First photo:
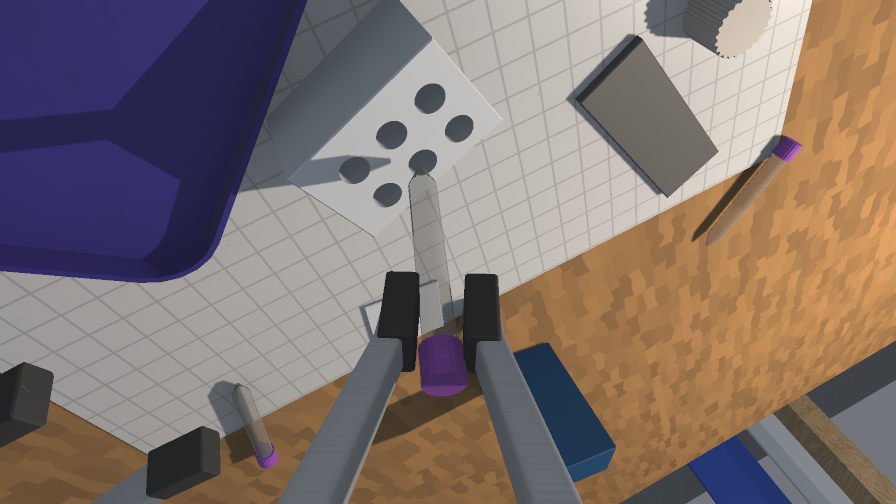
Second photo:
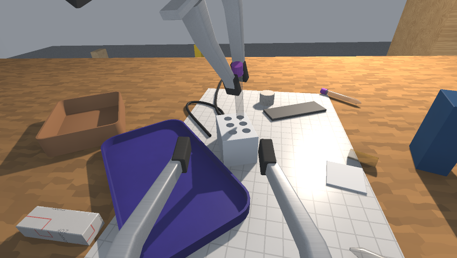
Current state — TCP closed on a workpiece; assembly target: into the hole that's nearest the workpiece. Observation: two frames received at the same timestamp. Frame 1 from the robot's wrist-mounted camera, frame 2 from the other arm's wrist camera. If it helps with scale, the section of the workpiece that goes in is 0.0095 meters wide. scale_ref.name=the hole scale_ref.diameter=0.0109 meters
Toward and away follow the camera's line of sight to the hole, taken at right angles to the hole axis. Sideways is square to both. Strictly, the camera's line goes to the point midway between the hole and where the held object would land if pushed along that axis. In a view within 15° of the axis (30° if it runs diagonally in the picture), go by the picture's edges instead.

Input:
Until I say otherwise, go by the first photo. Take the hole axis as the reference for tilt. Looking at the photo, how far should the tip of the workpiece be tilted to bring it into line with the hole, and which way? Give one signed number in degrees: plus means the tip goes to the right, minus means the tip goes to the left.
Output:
-17°
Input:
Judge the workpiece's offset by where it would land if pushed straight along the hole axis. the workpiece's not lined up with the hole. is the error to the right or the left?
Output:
to the left
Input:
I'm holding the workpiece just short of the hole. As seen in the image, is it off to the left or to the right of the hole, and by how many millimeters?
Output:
To the left, 2 mm
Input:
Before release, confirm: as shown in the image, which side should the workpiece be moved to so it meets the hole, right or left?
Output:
Right
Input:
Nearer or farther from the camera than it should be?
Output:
nearer
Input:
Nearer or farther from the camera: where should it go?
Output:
farther
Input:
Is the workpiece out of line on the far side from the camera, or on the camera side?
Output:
On the camera side, 4 mm.
